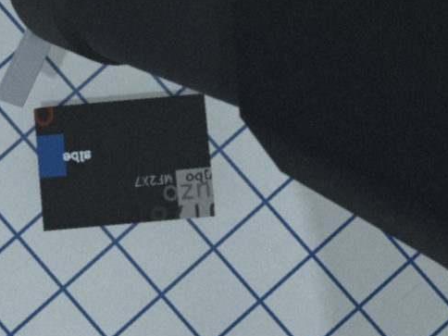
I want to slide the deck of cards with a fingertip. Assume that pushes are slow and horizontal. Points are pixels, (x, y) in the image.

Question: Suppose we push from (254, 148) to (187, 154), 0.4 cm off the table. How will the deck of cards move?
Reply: It slides along with almost no turn.
